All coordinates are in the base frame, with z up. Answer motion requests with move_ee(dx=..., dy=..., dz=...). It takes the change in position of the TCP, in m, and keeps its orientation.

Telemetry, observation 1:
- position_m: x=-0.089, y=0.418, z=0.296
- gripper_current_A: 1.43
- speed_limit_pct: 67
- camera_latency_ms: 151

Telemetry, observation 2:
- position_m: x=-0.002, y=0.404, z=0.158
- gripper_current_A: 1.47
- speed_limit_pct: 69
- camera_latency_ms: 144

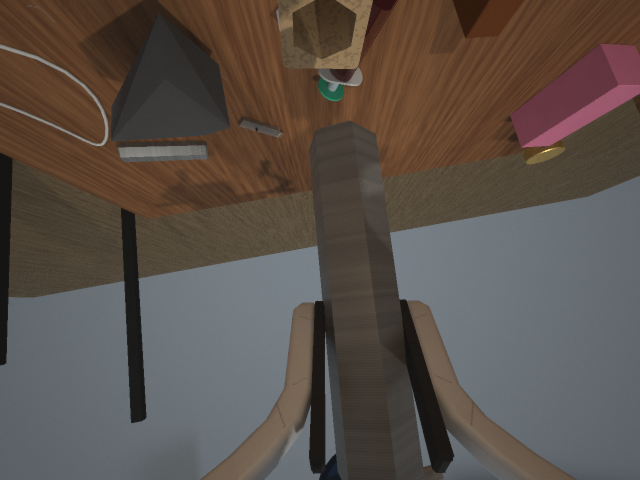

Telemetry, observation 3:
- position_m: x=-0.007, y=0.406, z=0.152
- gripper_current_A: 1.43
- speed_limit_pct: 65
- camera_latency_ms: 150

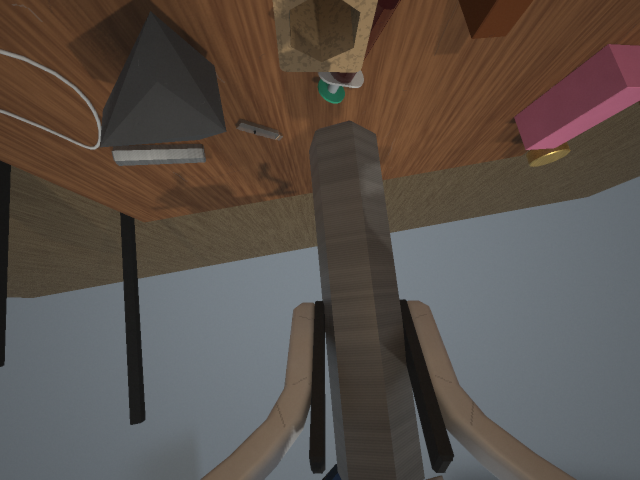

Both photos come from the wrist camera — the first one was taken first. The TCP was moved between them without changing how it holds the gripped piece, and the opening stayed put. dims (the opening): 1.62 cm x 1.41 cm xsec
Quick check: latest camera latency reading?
150 ms
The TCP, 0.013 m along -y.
move_ee(dx=0.000, dy=-0.013, dz=0.000)
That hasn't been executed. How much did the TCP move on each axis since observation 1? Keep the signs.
x=0.082, y=-0.012, z=-0.144
